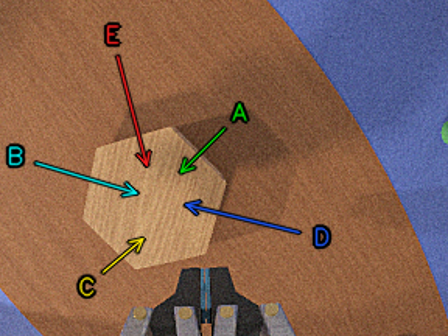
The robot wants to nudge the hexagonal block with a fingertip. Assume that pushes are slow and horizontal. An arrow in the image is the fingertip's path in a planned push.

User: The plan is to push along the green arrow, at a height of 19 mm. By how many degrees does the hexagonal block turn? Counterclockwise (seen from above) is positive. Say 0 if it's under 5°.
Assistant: 0
